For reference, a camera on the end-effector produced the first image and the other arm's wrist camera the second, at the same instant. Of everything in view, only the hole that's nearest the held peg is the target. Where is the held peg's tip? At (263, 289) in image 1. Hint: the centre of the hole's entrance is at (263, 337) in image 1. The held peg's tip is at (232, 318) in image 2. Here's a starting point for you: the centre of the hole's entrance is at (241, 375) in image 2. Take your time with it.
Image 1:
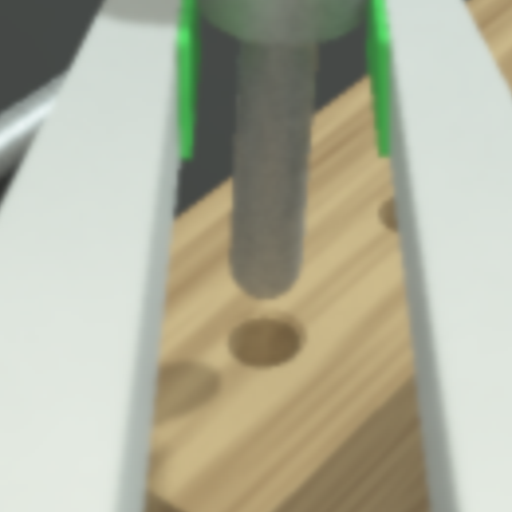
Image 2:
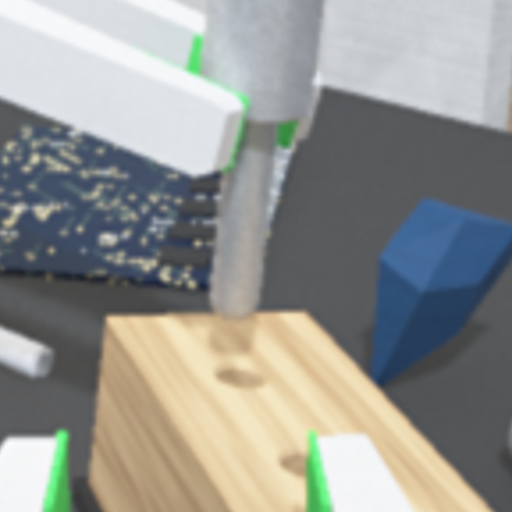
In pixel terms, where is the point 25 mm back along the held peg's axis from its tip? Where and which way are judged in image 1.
(278, 47)
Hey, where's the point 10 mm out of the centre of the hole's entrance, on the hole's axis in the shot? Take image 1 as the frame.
(262, 247)
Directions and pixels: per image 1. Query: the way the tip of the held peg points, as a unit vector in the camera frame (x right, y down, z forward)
[-0.05, 0.91, 0.41]
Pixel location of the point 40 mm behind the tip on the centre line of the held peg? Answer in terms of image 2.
(263, 21)
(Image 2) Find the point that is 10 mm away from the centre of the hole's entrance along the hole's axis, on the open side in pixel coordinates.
(251, 306)
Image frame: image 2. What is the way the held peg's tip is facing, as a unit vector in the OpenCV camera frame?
[-0.08, 0.91, 0.42]
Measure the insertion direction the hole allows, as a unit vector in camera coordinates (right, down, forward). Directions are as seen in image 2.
[-0.12, 0.92, 0.37]
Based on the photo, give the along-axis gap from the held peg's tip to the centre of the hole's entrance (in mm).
7.4 mm
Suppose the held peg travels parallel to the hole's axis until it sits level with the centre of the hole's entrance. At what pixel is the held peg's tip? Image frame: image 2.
(225, 369)
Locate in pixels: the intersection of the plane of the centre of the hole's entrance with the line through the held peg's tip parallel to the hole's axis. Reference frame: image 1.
(264, 356)
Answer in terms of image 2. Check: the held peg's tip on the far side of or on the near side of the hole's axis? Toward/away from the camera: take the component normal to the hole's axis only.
Far side
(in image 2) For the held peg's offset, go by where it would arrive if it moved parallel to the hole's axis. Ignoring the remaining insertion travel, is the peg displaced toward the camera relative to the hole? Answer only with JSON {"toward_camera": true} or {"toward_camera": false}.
{"toward_camera": false}
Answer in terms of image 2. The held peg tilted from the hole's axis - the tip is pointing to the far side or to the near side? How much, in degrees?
Far side, 2.7°
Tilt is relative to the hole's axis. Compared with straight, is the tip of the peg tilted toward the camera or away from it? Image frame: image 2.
The tip is tilted 2.7° away from the camera.
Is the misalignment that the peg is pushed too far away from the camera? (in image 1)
No
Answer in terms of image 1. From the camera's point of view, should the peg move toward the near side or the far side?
Toward the far side.
